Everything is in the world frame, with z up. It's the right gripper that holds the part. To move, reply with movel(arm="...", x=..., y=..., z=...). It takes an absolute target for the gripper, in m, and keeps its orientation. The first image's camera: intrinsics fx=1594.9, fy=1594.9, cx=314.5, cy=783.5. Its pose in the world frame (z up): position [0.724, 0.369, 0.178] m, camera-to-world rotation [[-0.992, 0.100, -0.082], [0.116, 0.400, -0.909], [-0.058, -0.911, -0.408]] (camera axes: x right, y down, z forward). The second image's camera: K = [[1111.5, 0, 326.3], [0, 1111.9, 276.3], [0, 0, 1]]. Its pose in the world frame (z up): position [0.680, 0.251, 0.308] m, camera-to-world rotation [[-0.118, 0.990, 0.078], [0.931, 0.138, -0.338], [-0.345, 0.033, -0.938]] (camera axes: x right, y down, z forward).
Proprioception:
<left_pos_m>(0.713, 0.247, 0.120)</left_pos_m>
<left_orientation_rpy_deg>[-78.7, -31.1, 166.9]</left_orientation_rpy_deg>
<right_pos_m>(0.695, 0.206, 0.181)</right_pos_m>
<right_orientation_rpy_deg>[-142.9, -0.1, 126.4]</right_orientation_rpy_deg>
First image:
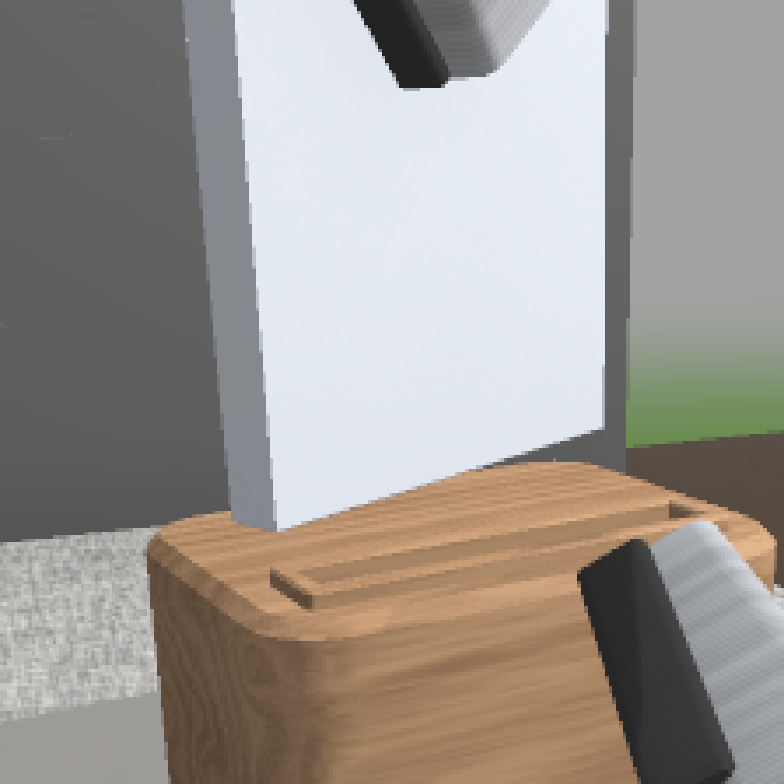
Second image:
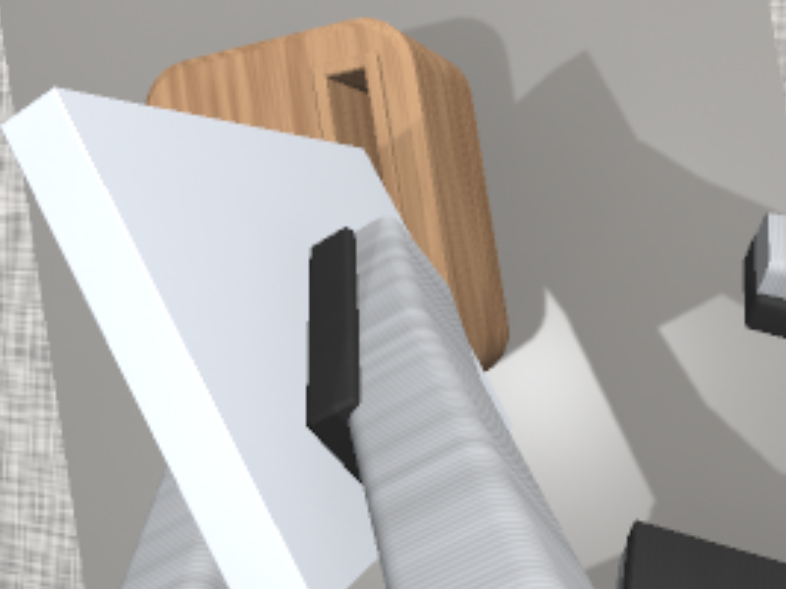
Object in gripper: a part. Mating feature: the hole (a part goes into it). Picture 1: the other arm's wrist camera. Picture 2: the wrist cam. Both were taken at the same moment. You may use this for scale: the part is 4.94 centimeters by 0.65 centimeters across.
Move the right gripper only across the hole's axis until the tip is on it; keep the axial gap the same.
movel(arm="right", x=0.684, y=0.192, z=0.181)
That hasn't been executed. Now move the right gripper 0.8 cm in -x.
movel(arm="right", x=0.687, y=0.206, z=0.181)
